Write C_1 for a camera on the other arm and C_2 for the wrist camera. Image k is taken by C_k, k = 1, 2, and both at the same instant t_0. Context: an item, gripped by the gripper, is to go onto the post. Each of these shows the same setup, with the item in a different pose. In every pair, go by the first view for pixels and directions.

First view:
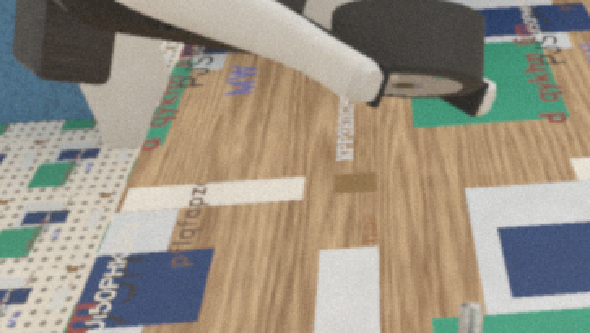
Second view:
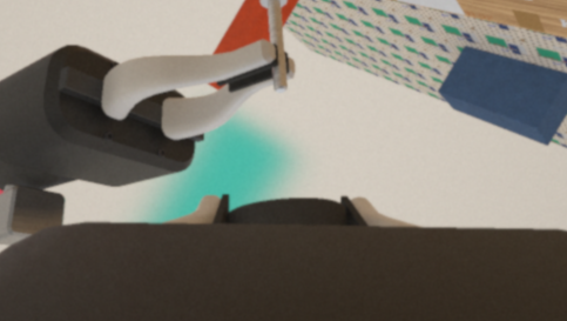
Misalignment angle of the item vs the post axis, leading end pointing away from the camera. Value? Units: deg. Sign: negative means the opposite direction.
-1

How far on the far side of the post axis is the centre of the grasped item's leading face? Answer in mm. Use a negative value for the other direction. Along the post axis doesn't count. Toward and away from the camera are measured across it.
8.6
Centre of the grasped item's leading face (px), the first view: x=407, y=85
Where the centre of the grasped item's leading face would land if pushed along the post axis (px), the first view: x=401, y=294
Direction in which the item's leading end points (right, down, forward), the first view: [-0.03, 1.00, 0.06]

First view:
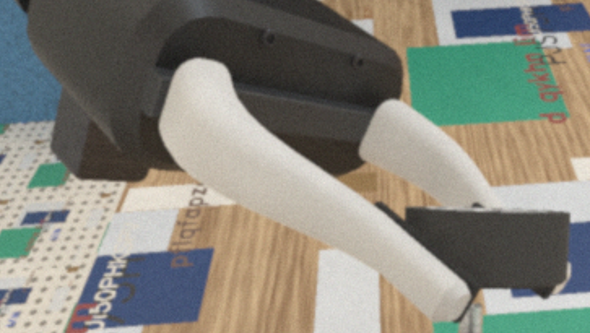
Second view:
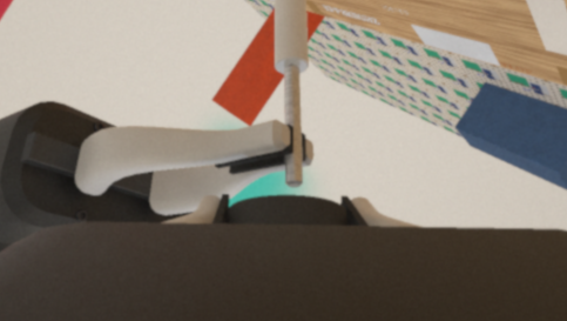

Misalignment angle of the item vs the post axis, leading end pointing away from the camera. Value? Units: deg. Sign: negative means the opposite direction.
0

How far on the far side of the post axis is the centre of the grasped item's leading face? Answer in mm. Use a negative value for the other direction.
-4.6
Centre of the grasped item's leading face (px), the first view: x=484, y=277
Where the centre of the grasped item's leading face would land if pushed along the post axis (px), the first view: x=482, y=305
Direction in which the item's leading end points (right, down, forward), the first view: [-0.03, 1.00, 0.08]

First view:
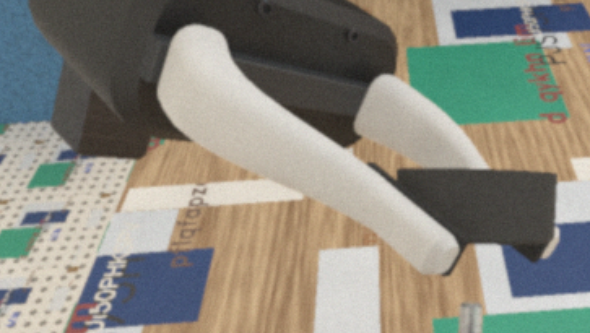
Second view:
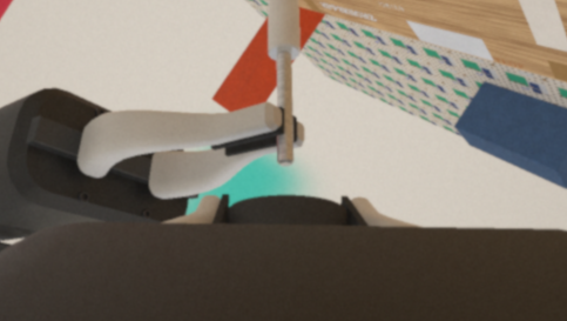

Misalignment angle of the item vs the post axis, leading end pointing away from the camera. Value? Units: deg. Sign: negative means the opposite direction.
0

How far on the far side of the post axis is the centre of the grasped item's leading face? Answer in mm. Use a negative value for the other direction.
0.0
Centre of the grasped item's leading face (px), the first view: x=473, y=238
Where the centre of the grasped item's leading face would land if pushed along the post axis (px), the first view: x=471, y=302
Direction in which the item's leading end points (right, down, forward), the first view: [-0.03, 1.00, 0.08]

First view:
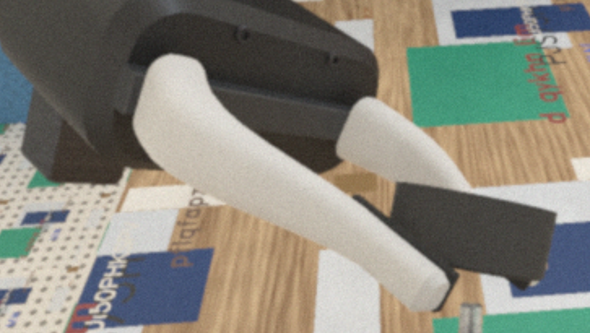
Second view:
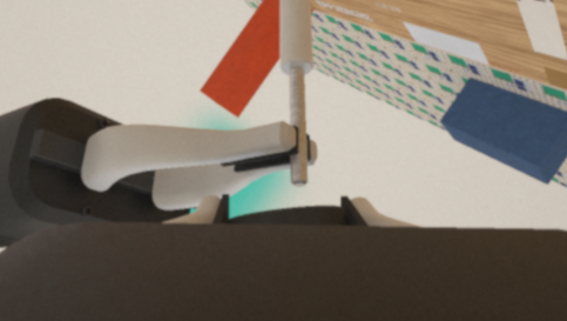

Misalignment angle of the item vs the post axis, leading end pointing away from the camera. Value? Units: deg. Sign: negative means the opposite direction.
-3

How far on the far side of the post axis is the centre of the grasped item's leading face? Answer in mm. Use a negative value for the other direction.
-4.5
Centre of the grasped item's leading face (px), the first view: x=462, y=264
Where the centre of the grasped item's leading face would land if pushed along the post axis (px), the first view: x=461, y=304
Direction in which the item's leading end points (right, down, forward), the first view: [-0.19, 0.98, 0.05]

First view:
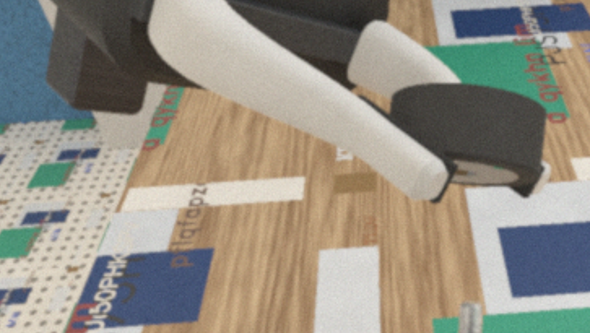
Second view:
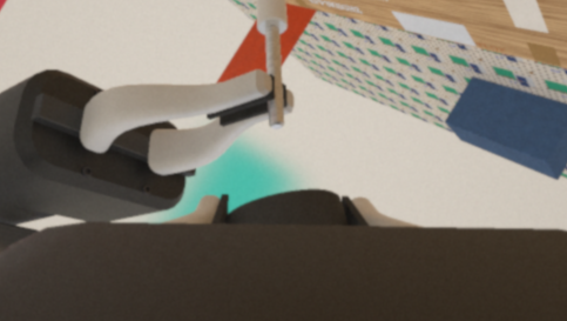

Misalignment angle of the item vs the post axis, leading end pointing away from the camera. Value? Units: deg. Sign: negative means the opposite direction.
-8

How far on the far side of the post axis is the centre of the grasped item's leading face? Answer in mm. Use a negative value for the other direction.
2.5
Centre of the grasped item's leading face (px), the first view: x=461, y=172
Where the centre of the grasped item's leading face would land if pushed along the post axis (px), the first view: x=456, y=299
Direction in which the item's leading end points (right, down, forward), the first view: [-0.11, 0.99, -0.06]
